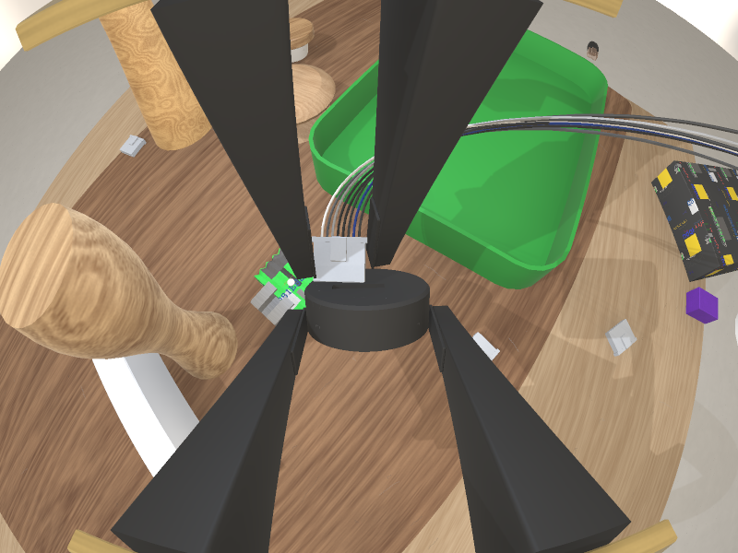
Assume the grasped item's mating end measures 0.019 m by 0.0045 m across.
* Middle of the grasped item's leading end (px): [339, 281]
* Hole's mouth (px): [358, 286]
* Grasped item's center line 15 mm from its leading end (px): [340, 241]
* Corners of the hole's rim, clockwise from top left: [333, 284], [383, 283], [384, 287], [331, 288]
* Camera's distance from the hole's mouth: 13.2 cm
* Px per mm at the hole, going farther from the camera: 0.8
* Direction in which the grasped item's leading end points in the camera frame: [-0.02, 1.00, 0.02]
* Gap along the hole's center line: 1.8 mm
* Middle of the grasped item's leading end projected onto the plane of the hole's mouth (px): [339, 286]
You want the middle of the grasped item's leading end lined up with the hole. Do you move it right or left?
Right
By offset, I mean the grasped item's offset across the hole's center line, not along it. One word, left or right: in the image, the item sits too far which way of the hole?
left
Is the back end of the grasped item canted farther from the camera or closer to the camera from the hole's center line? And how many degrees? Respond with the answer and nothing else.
Farther, 15 degrees
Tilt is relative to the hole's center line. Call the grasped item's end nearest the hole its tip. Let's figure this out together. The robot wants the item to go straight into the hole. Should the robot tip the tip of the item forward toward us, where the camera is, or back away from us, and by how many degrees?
Back away from us, 15 degrees.
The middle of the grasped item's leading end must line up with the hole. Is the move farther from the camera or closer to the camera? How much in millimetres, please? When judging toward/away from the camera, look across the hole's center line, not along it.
Closer, 0.5 mm
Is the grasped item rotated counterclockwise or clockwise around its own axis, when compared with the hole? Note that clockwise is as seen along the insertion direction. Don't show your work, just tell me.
Clockwise
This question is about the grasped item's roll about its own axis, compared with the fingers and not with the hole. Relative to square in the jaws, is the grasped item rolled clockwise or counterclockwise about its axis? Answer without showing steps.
Clockwise
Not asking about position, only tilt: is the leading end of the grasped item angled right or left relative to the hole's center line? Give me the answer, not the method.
Left
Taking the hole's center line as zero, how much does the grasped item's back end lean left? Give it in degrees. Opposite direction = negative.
-4
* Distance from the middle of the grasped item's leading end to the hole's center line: 7.0 mm
